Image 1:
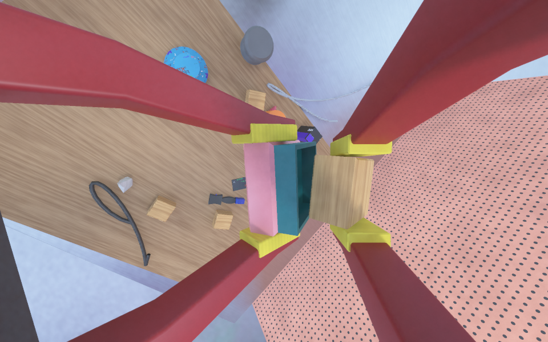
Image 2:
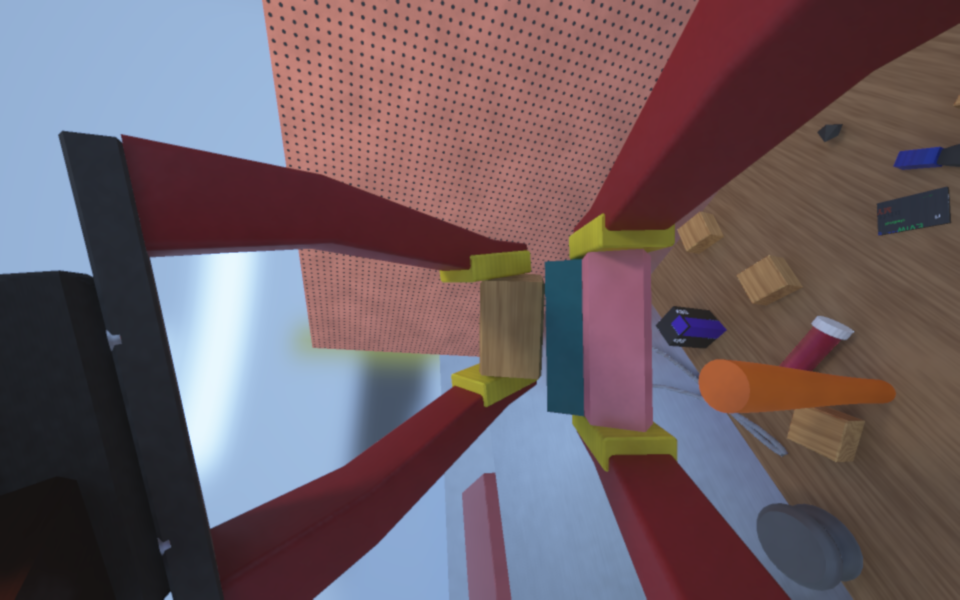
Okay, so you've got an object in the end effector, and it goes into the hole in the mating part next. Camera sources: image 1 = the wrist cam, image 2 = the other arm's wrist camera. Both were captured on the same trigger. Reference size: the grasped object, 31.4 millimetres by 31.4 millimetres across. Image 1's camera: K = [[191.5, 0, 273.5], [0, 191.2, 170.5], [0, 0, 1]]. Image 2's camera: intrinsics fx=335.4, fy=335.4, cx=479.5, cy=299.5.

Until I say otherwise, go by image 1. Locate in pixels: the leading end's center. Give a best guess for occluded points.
(324, 184)
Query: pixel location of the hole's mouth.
(308, 181)
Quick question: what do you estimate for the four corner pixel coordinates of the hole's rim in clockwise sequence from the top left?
(296, 149), (315, 145), (316, 203), (299, 229)
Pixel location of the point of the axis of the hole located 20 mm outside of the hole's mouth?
(347, 183)
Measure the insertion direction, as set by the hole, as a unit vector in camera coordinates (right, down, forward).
[-0.91, -0.03, 0.42]
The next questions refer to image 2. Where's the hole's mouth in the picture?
(559, 329)
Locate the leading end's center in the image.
(541, 321)
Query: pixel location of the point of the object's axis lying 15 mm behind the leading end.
(500, 319)
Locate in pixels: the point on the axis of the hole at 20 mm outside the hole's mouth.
(503, 328)
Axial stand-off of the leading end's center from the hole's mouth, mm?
7.4 mm
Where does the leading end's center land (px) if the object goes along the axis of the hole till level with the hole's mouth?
(562, 321)
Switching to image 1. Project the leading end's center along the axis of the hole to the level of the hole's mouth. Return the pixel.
(311, 183)
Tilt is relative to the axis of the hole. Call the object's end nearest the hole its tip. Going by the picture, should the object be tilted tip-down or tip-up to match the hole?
tip-down
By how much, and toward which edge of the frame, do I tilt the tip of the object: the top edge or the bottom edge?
6° toward the bottom edge
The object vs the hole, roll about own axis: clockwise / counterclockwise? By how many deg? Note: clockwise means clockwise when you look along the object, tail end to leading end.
Clockwise, 7 degrees
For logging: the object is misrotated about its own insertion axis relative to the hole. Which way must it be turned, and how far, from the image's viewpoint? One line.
counterclockwise 7 degrees
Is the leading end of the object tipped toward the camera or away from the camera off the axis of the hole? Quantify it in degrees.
Away, 14 degrees
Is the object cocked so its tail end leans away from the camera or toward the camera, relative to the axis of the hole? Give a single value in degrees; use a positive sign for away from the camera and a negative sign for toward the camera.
-14
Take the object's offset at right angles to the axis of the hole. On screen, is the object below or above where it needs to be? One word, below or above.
below
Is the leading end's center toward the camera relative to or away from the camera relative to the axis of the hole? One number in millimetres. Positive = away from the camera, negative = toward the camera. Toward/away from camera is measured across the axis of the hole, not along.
6.2
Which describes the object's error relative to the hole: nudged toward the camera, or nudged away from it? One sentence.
It's nudged away from the camera.
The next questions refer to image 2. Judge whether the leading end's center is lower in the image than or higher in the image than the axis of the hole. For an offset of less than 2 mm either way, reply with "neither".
Higher
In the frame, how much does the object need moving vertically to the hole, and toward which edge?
2.7 mm, toward the bottom edge
